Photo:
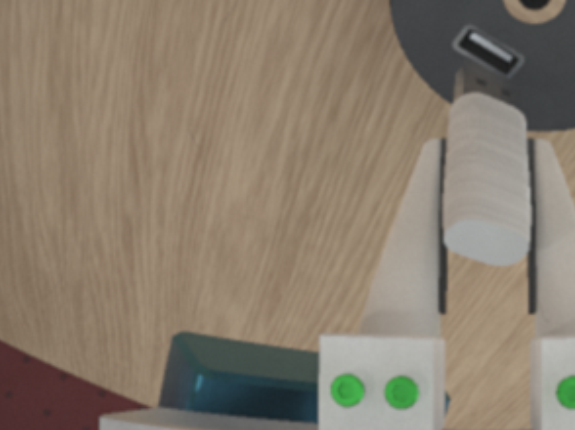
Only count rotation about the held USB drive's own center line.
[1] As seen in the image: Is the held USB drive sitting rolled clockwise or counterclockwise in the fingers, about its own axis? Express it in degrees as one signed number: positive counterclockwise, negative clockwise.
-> -28
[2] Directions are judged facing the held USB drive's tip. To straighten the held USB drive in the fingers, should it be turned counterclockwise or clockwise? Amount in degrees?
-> 28° clockwise
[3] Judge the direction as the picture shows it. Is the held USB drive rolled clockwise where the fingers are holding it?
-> yes
